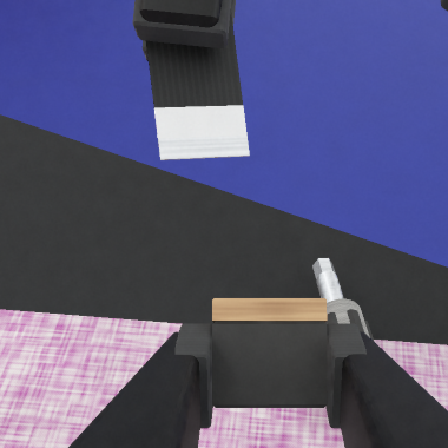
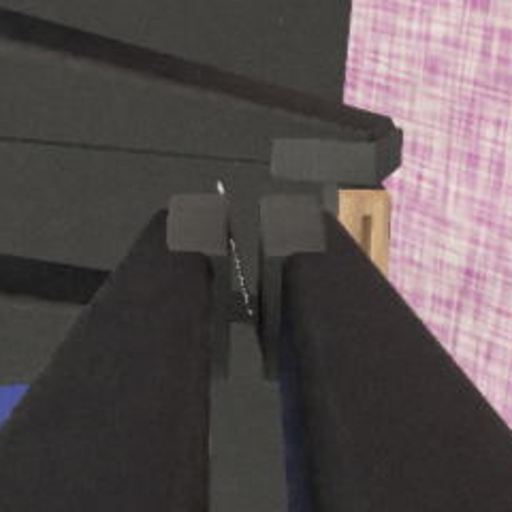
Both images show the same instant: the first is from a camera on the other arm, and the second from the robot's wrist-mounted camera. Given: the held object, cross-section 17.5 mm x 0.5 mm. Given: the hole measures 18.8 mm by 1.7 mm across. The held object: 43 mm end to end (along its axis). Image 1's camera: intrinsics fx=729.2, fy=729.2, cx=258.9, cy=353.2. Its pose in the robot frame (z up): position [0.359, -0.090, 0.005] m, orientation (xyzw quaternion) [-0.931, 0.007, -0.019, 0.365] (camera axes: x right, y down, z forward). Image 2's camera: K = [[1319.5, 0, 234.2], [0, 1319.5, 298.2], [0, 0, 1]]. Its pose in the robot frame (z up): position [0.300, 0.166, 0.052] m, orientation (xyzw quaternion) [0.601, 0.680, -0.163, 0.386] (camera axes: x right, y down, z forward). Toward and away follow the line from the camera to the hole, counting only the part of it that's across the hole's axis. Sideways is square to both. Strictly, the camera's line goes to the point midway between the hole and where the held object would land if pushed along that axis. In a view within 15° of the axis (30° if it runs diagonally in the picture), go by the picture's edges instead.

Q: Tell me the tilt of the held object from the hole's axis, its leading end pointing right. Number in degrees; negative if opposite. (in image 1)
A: 7
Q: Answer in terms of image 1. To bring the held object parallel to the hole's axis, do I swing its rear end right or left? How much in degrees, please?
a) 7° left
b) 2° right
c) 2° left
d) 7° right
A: d
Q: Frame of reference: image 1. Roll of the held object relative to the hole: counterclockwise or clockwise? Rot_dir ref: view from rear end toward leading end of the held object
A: counterclockwise
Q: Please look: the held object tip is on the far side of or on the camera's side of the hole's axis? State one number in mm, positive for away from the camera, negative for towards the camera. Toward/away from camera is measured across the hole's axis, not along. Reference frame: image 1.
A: -23.6
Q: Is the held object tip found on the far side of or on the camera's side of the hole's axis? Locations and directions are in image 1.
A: camera's side
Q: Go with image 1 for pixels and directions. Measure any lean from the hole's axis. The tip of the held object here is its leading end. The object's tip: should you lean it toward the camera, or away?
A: toward
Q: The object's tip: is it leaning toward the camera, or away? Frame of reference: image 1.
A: away
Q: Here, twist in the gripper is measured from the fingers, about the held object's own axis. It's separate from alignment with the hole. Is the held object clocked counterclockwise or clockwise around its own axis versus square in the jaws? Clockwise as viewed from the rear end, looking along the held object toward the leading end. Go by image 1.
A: counterclockwise
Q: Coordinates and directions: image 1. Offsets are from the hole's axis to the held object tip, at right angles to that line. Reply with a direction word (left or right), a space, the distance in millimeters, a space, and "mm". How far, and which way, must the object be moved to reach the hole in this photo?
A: right 13.2 mm
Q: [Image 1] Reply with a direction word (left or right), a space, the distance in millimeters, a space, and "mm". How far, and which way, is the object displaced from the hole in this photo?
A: left 13.2 mm
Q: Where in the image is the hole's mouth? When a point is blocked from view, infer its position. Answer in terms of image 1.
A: (269, 300)
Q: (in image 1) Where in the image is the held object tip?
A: (205, 157)
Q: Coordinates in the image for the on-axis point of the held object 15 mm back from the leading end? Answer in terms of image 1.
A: (196, 81)
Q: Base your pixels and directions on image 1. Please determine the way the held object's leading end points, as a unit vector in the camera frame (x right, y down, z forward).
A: [0.13, 0.99, -0.03]
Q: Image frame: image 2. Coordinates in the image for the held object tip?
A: (233, 241)
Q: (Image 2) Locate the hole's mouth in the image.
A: (365, 270)
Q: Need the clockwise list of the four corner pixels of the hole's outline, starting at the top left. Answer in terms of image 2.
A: (362, 216), (372, 216), (367, 323), (357, 323)
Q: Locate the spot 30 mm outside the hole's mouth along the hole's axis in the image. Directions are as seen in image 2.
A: (399, 334)
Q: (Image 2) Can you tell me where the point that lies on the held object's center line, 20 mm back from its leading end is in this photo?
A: (240, 266)
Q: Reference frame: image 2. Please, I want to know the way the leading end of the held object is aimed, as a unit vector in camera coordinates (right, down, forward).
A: [-0.04, -0.21, 0.98]
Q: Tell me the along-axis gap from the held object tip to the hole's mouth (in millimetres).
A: 24.6
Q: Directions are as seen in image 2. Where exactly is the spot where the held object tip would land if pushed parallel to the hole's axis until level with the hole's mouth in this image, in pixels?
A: (222, 197)
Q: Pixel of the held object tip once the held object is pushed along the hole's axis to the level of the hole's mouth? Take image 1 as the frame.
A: (205, 284)
